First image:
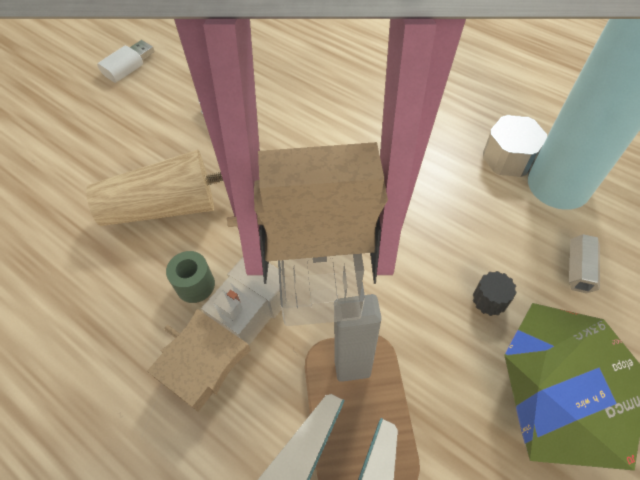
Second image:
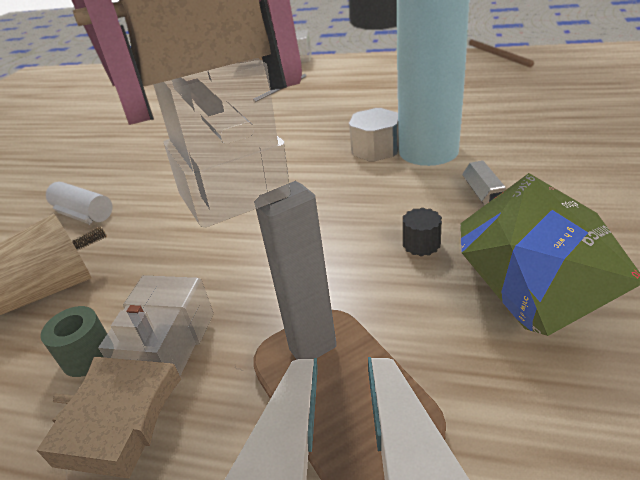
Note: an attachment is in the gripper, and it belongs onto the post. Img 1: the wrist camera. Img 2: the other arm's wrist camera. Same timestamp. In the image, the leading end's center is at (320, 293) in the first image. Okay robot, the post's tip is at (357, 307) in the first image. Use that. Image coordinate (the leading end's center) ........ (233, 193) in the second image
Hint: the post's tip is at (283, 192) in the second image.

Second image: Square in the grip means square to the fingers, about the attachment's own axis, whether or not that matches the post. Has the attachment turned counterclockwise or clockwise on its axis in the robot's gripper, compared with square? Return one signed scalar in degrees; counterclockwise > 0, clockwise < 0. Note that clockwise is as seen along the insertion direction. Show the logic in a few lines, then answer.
Across its leading end, its midline runs from (189, 209) to (275, 178)
Square in the fingers, that would run from (187, 207) to (277, 180)
So it's rolled about 5° counterclockwise
So: +5
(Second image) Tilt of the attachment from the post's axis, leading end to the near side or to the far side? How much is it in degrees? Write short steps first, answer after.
If it were straight, the attachment would be seen about 59° from end-on
It's seen about 57° from end-on
Its upper end leans 59 - 57 = 2° to the near side, so its leading end points to the far side
So: 2° to the far side
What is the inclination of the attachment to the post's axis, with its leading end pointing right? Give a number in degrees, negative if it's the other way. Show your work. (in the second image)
Leading end at (233, 193)
30 mm back along its center line: (208, 79)
If it were straight, that would be at (203, 78)
The difference has a component of 5.2 px right
At about 4.63 px/mm, that's 5.2 / 4.63 = 1.1 mm
Its upper end leans asin(1.1 / 30) = 2° that way, so its leading end points left
So: -2
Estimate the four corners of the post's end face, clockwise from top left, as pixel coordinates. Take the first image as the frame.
(339, 300), (372, 296), (376, 315), (342, 319)
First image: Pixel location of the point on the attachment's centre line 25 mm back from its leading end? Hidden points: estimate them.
(320, 257)
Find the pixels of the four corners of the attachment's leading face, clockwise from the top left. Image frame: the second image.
(177, 191), (260, 163), (292, 195), (202, 229)
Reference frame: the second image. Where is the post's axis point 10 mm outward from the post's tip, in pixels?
(276, 158)
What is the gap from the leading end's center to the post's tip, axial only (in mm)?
1.7
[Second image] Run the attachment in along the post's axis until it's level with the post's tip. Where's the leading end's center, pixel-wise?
(235, 199)
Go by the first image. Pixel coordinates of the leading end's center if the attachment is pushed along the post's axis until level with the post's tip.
(320, 296)
